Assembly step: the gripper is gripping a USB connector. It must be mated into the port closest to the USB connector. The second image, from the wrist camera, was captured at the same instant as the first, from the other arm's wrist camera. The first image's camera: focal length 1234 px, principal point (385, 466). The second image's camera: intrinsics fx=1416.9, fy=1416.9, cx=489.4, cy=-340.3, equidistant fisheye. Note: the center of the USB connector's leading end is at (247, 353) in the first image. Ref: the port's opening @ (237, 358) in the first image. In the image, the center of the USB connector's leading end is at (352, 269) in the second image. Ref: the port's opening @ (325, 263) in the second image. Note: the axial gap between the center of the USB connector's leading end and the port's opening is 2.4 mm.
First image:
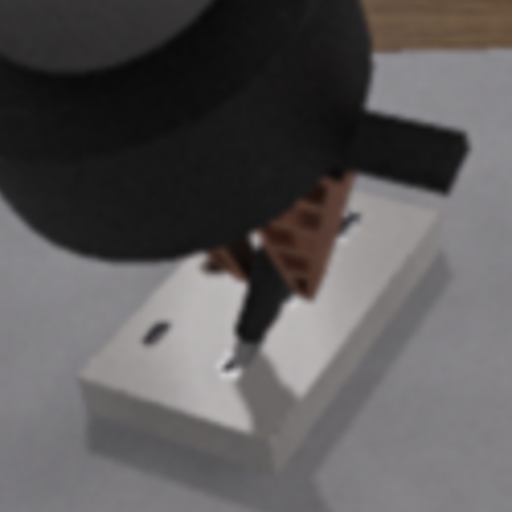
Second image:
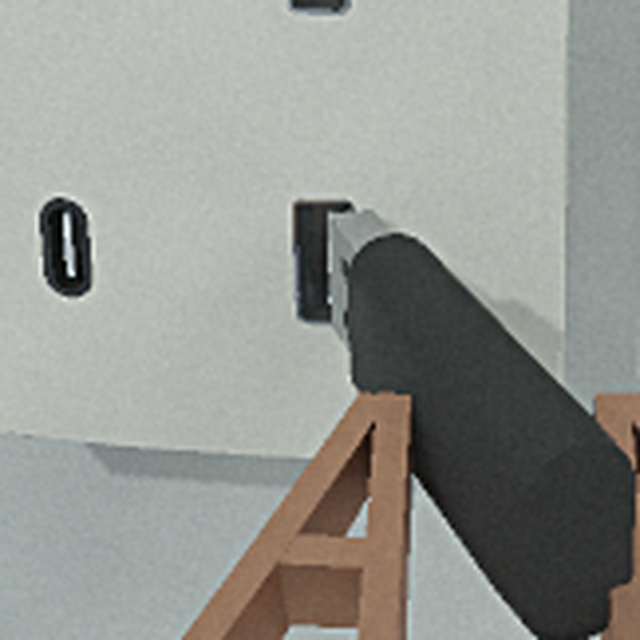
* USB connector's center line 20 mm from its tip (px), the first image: (263, 303)
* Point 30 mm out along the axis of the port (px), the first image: (221, 268)
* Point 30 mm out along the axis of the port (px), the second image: (282, 414)
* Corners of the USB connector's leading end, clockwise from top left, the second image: (327, 213), (373, 208), (377, 322), (331, 328)
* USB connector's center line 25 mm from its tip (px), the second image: (439, 380)
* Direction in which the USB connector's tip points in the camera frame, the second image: [-0.36, 0.04, 0.93]
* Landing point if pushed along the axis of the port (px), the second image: (354, 259)
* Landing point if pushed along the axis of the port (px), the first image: (248, 360)
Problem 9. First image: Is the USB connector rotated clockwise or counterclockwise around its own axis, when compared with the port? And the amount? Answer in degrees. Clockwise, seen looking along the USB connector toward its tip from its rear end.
0°
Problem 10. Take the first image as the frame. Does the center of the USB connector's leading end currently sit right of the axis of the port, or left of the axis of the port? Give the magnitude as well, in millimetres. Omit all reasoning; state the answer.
2.6 mm right
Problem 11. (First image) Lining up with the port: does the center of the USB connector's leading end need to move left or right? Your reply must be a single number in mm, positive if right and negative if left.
-2.6
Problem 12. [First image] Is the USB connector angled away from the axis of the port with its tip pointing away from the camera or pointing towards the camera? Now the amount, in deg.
12° away
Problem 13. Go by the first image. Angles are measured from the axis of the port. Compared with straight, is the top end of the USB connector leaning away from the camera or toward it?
Toward
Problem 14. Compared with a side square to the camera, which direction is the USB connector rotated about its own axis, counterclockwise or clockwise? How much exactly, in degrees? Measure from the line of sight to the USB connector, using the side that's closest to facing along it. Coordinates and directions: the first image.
Hard to tell from this view: probably between 38° clockwise and 6° clockwise. A closer look or another angle would help.
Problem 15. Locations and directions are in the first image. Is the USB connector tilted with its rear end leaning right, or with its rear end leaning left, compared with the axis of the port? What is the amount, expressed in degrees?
18° right
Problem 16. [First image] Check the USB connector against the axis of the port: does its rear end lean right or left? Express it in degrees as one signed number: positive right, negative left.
18
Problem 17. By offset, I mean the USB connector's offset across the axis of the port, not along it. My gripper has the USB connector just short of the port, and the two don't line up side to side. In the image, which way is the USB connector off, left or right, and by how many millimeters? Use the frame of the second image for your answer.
Right, 2.6 mm
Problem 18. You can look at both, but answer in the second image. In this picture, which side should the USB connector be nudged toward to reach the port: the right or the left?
It should be nudged toward the left.
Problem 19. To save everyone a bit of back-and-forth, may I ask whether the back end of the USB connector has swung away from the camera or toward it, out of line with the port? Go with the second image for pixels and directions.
Toward
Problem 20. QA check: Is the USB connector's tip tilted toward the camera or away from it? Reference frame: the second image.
The tip is tilted 7° away from the camera.
